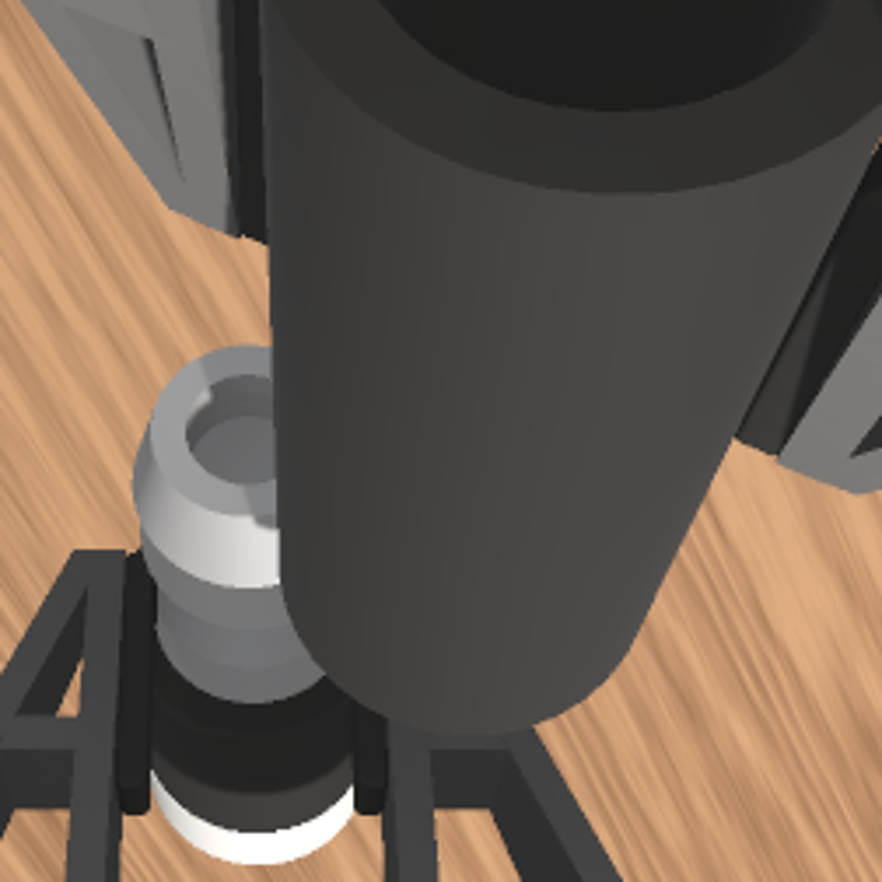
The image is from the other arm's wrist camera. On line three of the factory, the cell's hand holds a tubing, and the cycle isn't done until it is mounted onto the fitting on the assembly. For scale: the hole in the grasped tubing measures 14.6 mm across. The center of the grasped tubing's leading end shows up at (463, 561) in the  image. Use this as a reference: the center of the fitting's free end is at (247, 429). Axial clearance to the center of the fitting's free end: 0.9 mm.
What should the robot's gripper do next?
Move the tubing 12.6 mm left and 7.4 mm to the far side. Then push it straight on.
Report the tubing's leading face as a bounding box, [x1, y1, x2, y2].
[279, 399, 647, 736]
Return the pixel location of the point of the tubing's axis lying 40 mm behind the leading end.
(567, 67)
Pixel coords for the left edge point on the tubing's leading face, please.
(279, 545)
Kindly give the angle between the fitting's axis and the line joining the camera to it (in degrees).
28°
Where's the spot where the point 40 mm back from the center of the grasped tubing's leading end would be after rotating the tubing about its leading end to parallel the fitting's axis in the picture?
(586, 68)
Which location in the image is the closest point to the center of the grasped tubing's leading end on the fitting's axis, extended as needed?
(247, 421)
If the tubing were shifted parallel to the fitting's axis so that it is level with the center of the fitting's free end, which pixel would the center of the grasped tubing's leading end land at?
(461, 567)
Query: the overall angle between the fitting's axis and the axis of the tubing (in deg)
1°
